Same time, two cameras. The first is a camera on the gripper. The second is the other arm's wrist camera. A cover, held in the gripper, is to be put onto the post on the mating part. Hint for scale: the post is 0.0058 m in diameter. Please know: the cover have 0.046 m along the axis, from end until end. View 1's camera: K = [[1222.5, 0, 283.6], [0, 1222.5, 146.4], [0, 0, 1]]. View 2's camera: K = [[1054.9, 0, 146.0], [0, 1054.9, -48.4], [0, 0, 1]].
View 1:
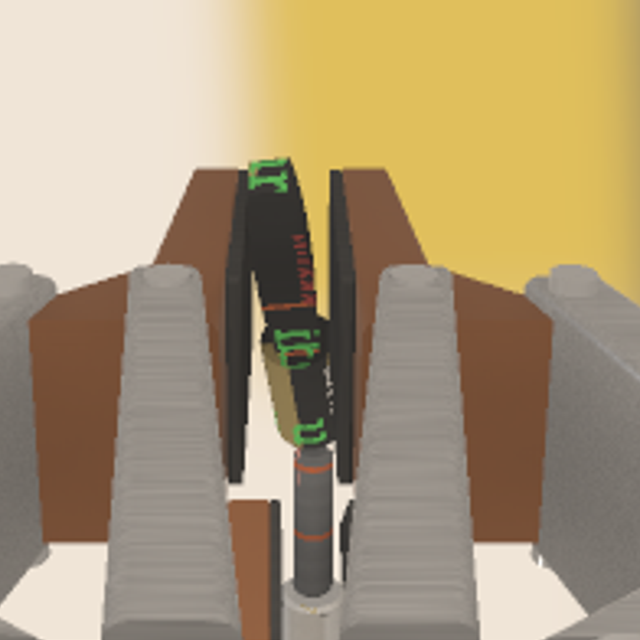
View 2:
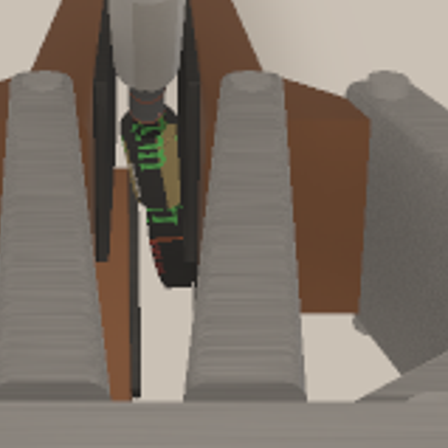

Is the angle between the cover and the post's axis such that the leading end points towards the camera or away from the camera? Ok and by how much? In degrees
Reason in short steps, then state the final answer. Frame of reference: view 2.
Leading end at (148, 123)
30 mm back along its center line: (169, 227)
If it were straight, that would be at (148, 167)
The difference has a component of 63.0 px towards the camera
At about 5.34 px/mm, that's 63.0 / 5.34 = 11.8 mm
Its back end leans asin(11.8 / 30) = 23° that way, so its leading end points away from the camera
=> 23° away
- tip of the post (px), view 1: (313, 449)
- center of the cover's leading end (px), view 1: (311, 421)
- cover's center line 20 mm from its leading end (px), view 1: (295, 325)
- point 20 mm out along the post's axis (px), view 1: (314, 320)
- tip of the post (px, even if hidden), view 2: (146, 108)
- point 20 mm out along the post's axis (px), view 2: (146, 140)
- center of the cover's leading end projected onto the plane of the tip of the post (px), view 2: (148, 115)
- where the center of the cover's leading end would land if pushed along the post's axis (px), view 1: (311, 453)

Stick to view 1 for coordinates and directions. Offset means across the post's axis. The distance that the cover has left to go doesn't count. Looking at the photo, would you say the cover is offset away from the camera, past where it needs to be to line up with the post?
No

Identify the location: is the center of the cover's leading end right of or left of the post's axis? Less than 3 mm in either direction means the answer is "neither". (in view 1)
neither
